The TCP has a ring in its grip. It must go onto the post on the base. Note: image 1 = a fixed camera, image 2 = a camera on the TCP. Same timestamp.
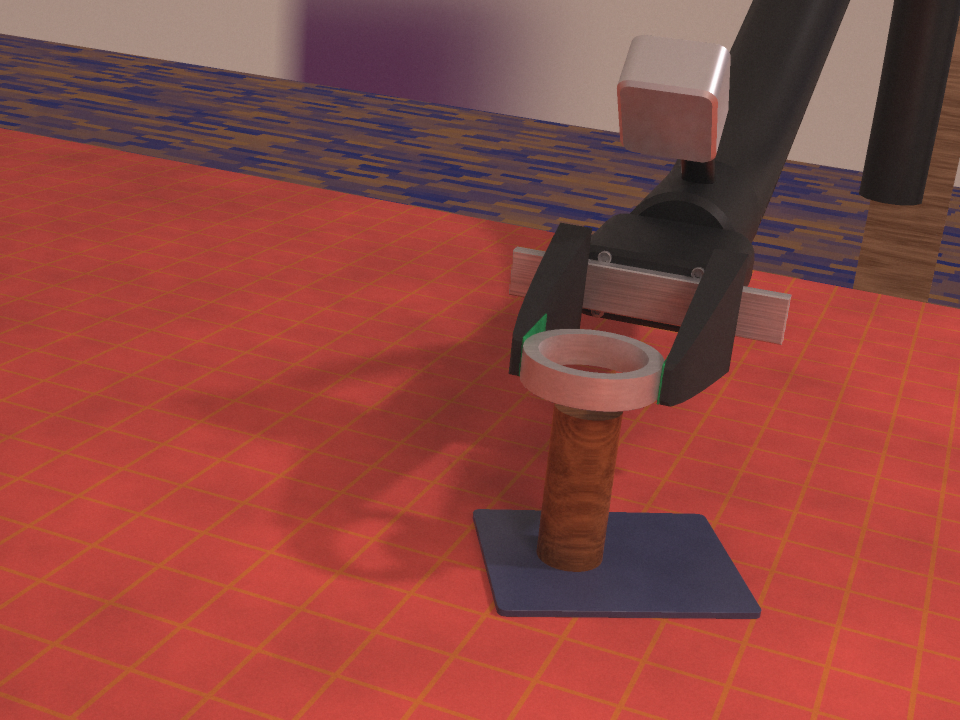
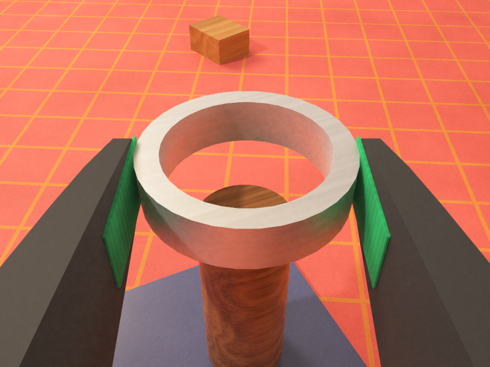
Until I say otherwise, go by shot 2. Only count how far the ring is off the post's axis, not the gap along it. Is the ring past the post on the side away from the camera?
Yes

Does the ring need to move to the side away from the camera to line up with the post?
No

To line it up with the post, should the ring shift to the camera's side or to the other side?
the camera's side
